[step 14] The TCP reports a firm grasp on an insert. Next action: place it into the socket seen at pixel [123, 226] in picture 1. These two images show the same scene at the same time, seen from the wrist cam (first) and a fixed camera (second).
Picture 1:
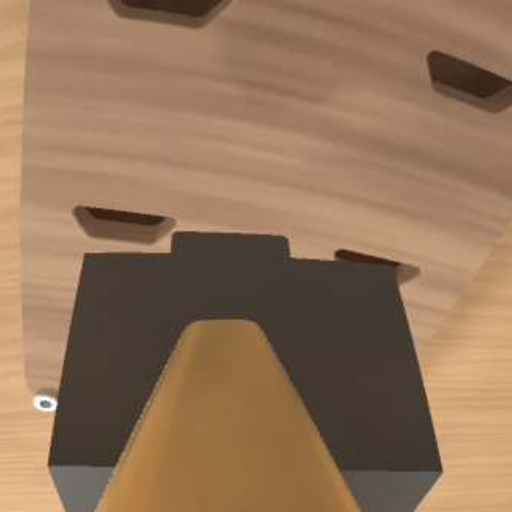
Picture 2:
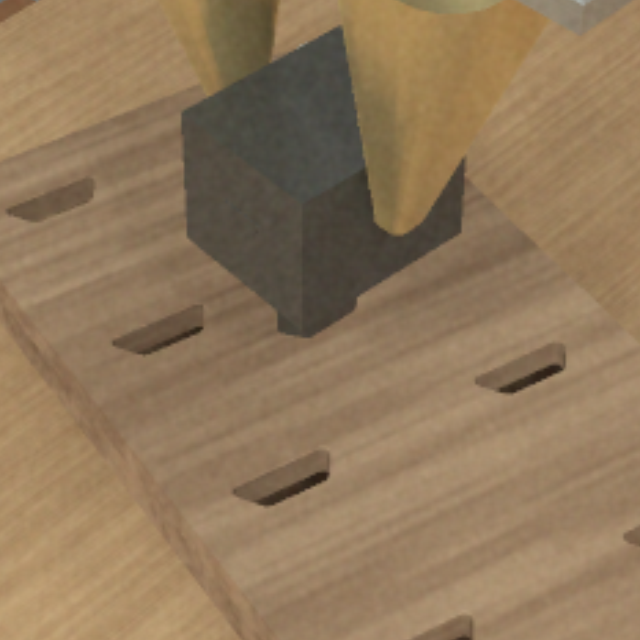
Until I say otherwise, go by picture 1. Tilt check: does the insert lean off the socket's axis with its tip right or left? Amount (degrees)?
Right, 0.1°

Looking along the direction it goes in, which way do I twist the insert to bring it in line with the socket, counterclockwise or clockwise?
Twist it 9.5° clockwise.

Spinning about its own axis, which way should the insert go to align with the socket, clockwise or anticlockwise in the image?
It should go clockwise.

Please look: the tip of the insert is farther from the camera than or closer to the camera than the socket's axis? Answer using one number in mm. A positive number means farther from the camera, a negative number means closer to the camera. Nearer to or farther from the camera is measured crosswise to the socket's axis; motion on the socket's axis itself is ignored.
-12.3

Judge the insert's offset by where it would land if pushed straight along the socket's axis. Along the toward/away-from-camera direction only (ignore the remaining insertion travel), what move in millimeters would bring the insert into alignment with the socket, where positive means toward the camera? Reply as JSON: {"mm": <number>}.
{"mm": -12.3}
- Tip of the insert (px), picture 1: [229, 244]
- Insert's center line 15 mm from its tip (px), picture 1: [231, 315]
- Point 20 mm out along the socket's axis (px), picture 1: [112, 299]
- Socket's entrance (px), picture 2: [288, 479]
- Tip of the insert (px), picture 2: [323, 316]
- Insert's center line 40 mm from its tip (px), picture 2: [324, 142]
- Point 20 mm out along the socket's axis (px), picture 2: [285, 399]
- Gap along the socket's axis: 19.3 mm
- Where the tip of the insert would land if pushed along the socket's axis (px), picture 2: [324, 394]
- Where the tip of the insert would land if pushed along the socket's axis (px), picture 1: [226, 178]

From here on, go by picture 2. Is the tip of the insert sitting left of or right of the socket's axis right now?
Right

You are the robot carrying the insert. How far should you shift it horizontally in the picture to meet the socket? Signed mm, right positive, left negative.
-6.8 mm
